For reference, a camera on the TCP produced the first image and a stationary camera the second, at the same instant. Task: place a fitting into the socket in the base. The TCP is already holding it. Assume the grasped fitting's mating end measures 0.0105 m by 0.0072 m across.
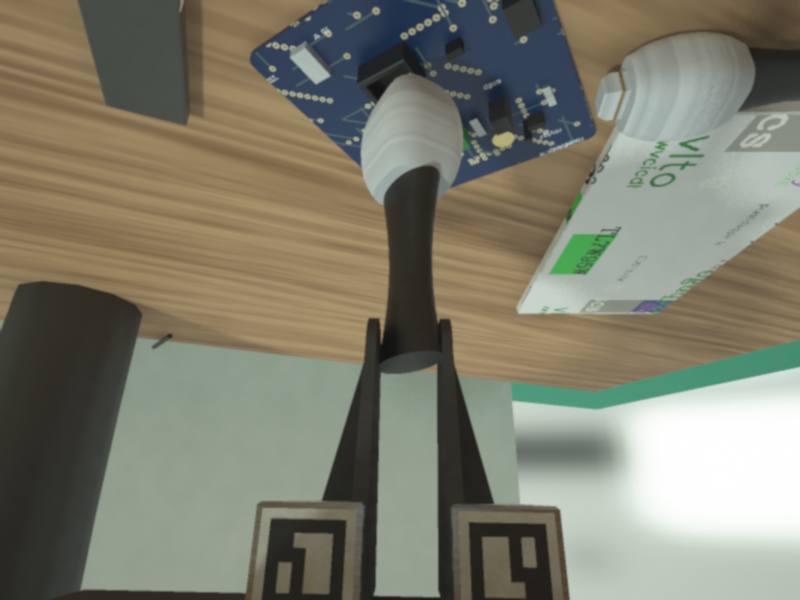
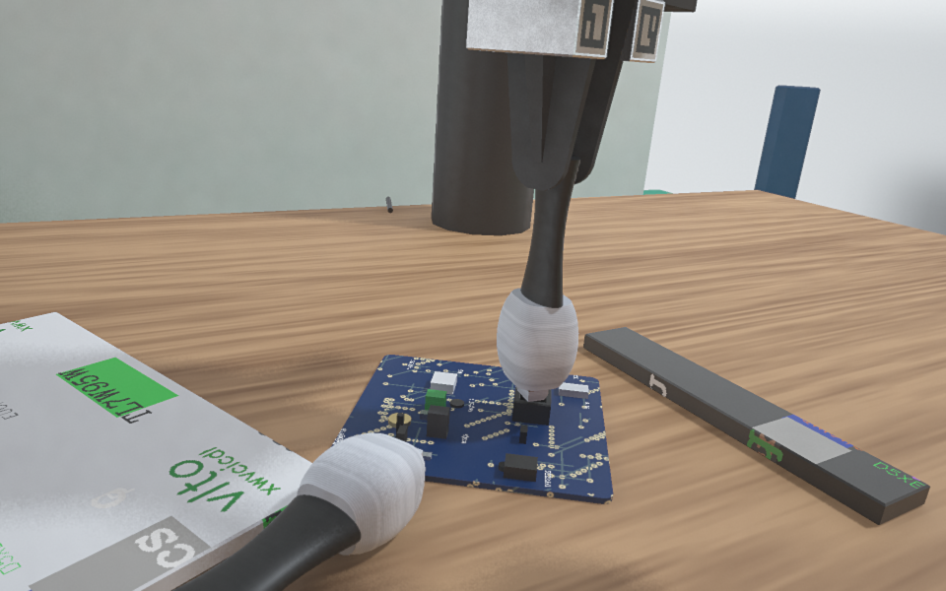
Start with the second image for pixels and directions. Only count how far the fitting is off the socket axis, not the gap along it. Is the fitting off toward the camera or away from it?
toward
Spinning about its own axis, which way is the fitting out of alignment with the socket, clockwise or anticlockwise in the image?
It's out anticlockwise.
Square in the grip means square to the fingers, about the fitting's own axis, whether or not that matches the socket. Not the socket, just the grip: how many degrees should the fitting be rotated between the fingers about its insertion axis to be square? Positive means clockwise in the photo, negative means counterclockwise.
-30.5°
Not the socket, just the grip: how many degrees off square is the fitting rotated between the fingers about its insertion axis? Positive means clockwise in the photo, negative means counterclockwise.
30.5°
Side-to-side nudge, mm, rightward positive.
0.8 mm
